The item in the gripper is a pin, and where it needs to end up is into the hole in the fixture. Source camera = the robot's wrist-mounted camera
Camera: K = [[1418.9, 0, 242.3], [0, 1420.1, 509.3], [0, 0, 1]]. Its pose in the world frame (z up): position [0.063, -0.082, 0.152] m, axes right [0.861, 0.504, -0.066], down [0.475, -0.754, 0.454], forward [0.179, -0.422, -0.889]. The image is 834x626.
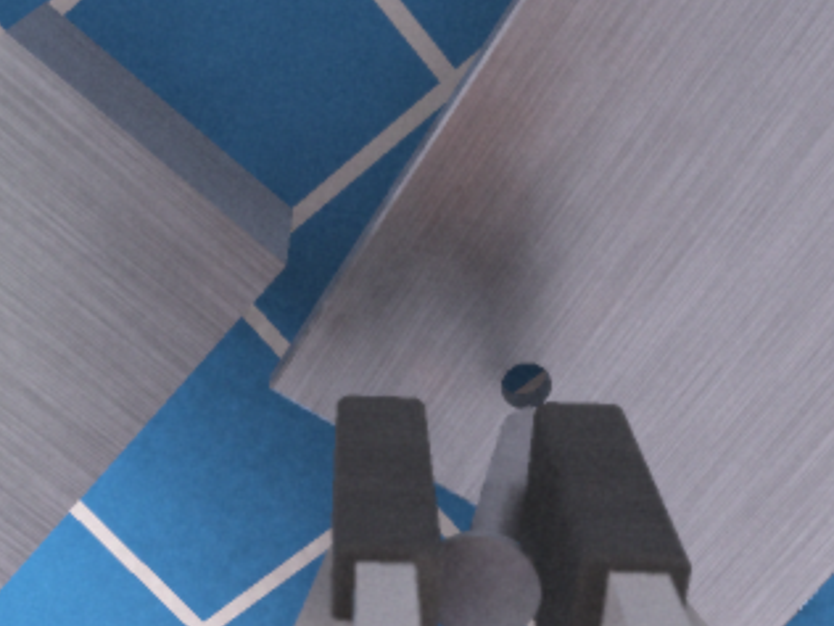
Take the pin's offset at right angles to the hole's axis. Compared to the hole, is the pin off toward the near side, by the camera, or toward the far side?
Toward the far side, 1.4 mm.

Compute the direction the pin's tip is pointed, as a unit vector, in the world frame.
[0.19, 0.09, -0.98]

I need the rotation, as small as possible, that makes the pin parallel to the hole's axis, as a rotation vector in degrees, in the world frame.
[-5, 11, 0]

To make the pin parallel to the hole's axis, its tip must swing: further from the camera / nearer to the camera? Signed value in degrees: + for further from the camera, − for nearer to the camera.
-5.2

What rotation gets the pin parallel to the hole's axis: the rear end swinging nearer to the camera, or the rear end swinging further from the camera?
Further

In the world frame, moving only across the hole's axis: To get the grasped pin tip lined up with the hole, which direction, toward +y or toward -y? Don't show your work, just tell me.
+y

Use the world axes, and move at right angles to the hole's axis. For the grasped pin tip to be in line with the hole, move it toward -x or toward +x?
-x

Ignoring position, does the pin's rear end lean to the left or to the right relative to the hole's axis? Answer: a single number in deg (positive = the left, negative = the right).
+10.8
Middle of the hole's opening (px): (526, 386)
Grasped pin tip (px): (528, 408)
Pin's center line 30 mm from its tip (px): (494, 535)
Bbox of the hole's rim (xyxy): [500, 362, 551, 409]
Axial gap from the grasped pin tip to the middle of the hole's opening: 2.3 mm
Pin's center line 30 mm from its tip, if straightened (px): (569, 547)
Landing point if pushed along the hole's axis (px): (526, 399)
